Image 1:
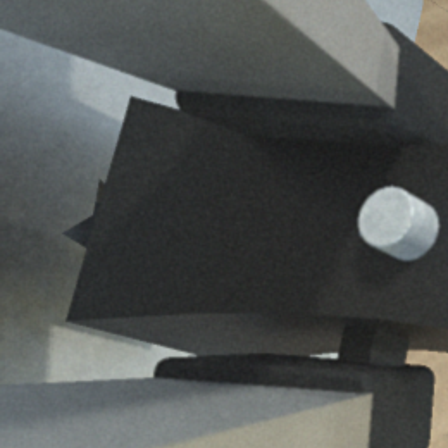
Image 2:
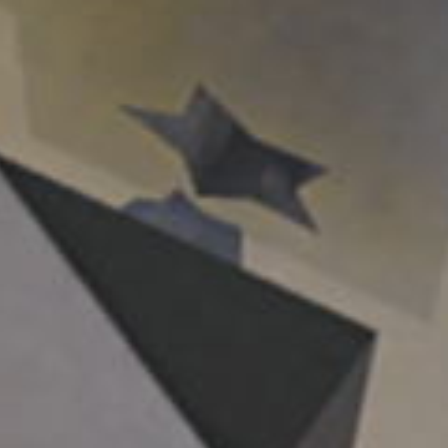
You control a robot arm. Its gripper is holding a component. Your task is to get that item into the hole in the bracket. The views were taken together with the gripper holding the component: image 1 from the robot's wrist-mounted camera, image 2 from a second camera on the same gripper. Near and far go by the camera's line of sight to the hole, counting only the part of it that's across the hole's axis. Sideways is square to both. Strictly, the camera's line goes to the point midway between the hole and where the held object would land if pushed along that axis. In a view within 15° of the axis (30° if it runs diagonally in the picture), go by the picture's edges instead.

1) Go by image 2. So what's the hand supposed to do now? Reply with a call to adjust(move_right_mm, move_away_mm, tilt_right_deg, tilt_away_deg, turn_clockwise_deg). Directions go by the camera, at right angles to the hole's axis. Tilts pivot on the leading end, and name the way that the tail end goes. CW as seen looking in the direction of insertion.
adjust(0.2, -0.2, 0, 0, 0)

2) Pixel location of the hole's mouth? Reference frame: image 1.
[117, 234]

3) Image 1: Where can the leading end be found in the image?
[146, 238]

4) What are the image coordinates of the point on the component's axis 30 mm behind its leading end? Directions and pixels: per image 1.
[438, 256]

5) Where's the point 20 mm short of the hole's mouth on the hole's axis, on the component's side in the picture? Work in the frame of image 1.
[301, 244]

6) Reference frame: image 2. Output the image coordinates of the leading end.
[195, 222]

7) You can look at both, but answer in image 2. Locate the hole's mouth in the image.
[233, 160]

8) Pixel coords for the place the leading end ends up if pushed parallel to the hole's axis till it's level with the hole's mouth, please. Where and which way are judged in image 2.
[228, 159]

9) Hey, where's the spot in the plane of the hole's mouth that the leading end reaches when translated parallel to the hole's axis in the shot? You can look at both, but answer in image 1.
[117, 236]

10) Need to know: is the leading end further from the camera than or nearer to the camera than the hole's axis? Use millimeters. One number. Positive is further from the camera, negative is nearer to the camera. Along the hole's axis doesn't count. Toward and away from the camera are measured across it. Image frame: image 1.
0.0

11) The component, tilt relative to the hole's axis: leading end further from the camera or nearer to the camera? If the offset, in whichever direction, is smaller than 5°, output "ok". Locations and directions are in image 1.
ok

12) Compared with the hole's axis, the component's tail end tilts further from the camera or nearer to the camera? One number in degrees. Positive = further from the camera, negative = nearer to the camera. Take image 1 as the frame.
0
